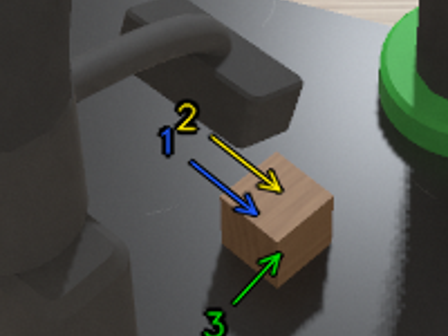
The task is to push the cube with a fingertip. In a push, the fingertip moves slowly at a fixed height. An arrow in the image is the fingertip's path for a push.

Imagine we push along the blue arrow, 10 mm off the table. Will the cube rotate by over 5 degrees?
No.
